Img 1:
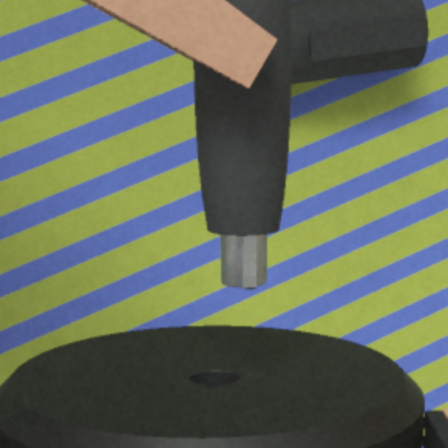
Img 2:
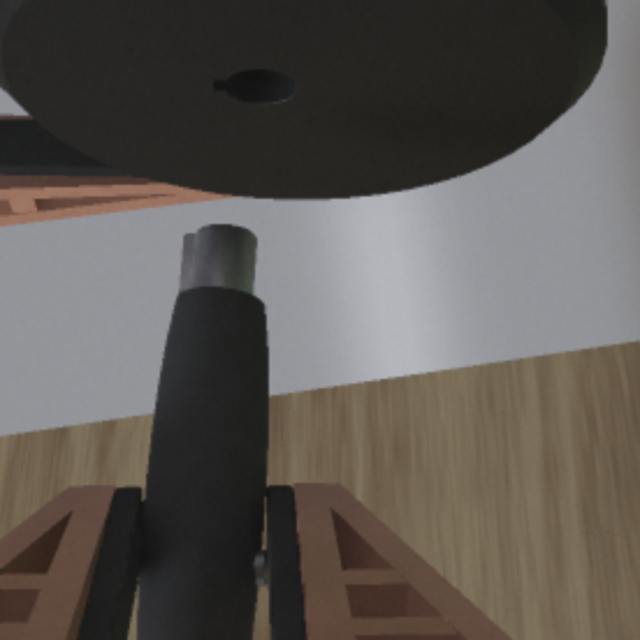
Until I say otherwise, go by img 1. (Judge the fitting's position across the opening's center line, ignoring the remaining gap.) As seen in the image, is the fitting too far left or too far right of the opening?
Too far right
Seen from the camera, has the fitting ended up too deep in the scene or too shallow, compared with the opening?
Too shallow
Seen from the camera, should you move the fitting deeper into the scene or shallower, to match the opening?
Deeper
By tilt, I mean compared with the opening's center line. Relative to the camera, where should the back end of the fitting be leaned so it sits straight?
Away from the camera
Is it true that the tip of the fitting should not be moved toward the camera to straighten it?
No
